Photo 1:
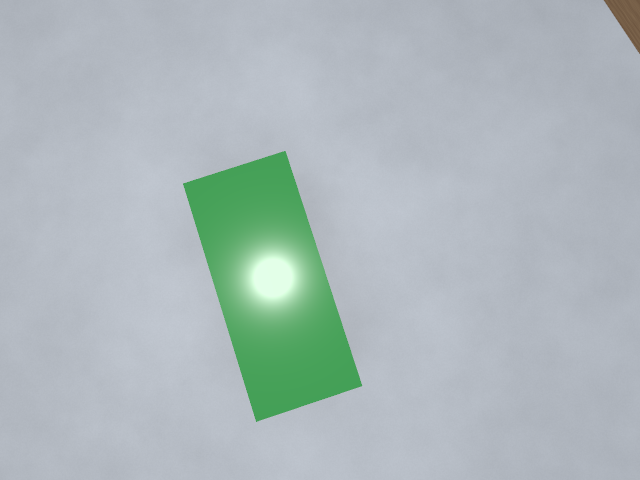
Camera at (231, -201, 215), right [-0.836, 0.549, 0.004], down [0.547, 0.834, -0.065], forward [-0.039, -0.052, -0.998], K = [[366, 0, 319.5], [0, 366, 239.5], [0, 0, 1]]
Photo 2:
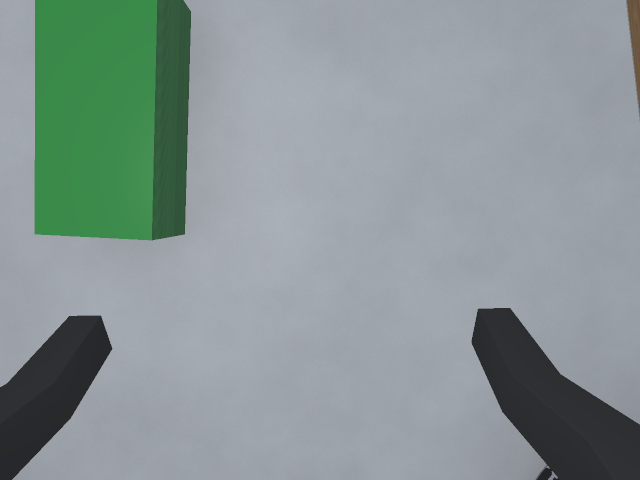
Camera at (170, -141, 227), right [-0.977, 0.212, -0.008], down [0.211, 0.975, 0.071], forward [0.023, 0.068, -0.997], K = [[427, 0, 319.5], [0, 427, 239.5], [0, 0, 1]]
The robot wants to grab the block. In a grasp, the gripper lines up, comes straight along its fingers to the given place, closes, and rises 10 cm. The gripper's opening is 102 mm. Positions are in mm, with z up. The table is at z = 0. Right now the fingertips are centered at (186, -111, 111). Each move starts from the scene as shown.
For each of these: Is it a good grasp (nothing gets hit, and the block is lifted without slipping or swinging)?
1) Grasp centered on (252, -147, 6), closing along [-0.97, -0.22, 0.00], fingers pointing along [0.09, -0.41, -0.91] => No.
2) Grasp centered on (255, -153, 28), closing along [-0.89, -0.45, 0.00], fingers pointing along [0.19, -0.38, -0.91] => No.
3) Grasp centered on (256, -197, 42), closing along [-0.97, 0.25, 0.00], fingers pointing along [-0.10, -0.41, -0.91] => Yes.
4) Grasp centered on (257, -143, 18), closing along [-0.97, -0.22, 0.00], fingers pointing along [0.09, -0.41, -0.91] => No.
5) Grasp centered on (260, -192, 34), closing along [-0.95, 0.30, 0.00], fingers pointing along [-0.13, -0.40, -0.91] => Yes.
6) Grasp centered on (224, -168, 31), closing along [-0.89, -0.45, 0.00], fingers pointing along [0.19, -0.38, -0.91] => No.
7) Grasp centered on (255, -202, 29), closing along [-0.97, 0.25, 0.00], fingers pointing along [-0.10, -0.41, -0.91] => Yes.
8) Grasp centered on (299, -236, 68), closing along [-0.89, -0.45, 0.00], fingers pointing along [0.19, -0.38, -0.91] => No.
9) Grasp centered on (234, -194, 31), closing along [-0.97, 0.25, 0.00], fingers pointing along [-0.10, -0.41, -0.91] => Yes.
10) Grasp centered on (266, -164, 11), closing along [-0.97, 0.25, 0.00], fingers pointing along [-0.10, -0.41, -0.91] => Yes.
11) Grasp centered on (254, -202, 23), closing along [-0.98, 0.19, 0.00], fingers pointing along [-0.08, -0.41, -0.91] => Yes.
